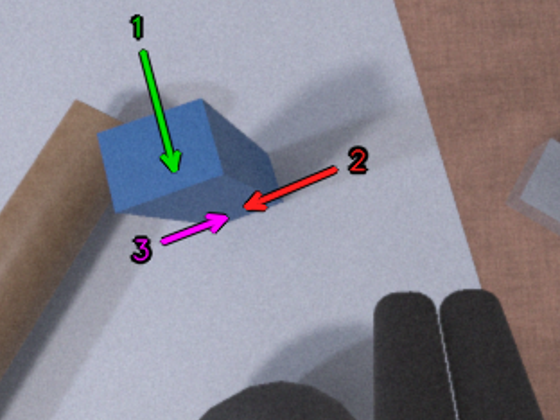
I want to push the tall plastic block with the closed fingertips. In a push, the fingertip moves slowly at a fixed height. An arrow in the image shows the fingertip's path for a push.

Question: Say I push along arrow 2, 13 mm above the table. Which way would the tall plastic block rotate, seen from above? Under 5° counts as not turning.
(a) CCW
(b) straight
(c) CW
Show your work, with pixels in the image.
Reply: The push goes from (334, 169) to (247, 206).
In the image, it goes mostly left.
The center of mass is at (211, 175). Projected to the push's height, it's at (236, 186).
The push's line passes below the center of mass.
Pushing left, below the center of mass, turns it clockwise.
Answer: c
